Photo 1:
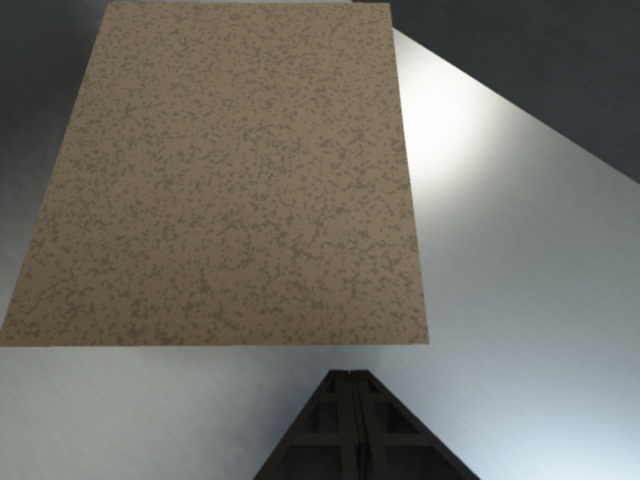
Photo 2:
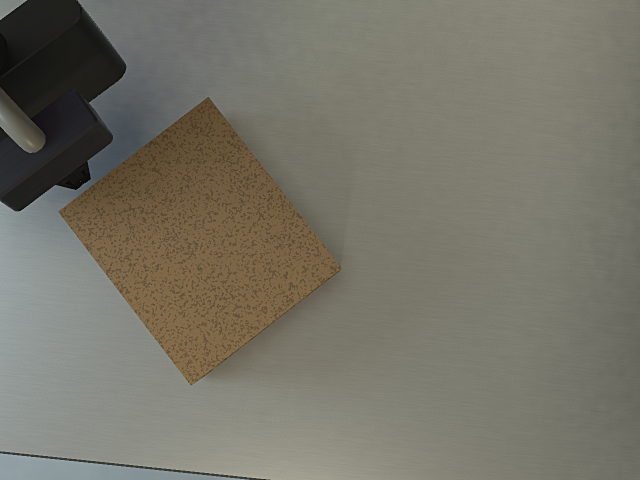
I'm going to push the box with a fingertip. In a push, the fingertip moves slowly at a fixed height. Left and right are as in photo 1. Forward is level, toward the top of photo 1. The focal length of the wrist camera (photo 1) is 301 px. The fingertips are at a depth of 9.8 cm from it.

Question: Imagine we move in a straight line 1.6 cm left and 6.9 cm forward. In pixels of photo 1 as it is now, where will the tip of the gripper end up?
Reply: [302, 197]

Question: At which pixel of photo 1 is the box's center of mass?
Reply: [252, 181]

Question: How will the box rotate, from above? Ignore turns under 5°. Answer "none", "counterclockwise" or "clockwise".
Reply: counterclockwise
